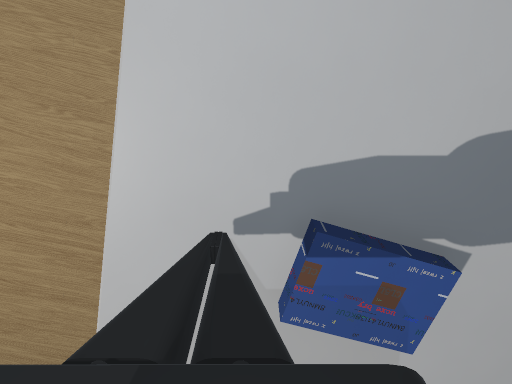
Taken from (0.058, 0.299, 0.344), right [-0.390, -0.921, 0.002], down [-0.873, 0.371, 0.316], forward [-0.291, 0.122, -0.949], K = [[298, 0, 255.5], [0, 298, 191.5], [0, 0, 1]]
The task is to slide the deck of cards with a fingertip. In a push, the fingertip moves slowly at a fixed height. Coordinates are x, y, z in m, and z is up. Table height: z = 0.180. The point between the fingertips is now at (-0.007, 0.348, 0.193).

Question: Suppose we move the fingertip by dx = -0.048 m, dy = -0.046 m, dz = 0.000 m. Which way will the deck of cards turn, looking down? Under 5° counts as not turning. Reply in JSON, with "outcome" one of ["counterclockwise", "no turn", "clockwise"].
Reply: {"outcome": "no turn"}

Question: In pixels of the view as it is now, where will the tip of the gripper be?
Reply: (324, 278)

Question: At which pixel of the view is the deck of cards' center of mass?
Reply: (363, 288)
